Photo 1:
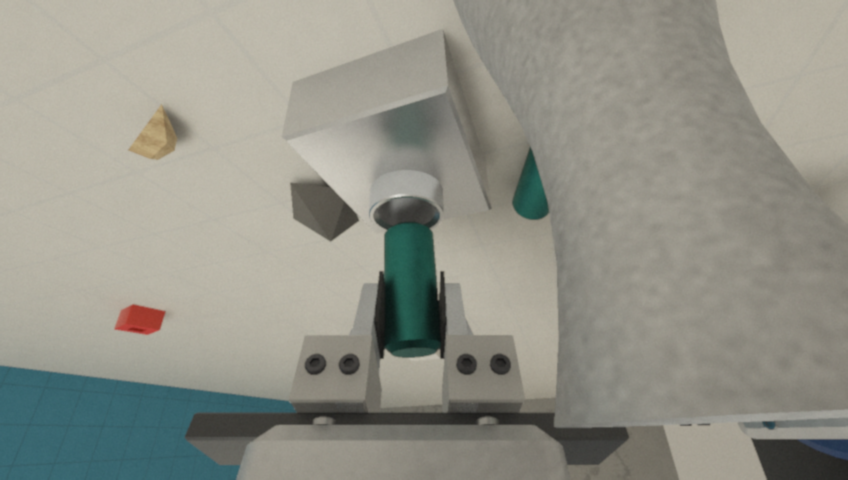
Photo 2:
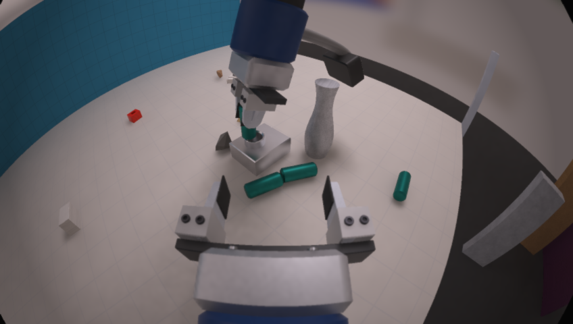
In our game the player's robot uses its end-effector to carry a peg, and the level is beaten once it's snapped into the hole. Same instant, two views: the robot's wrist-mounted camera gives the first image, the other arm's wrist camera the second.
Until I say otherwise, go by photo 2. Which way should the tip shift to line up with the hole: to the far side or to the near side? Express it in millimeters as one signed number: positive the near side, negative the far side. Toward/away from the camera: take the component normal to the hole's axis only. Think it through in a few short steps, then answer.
Photo 2: tip at (249, 136), hole at (254, 135)
Photo 1: tip at (408, 231), hole at (406, 217)
Let g be the gap along the axis, d the offset away from photo 2's camera, and s the offset to the right in photo 2
s ≈ -6.2 mm
In photo 2 it looks 0.1 mm out along the axis: 0.79 g + 0.61 d + 0.01 s = 0.1
In photo 1 it looks 0.5 mm across the axis (right is positive): -0.96 d + 0.27 s = 0.5
Solving: g = 2.0 mm, d = -2.3 mm
So: -2.3
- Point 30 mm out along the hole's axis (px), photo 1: (407, 300)
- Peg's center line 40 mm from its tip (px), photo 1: (413, 344)
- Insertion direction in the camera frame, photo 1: [-0.03, -0.88, 0.47]
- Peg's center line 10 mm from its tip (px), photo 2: (248, 129)
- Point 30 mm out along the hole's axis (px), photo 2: (252, 114)
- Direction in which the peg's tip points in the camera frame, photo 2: [-0.04, 0.70, 0.72]
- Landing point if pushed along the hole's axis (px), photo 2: (249, 137)
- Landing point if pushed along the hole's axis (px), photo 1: (408, 226)

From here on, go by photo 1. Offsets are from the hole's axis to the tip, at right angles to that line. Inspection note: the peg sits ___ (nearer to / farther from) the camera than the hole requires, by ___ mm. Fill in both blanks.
Farther from, 6.6 mm
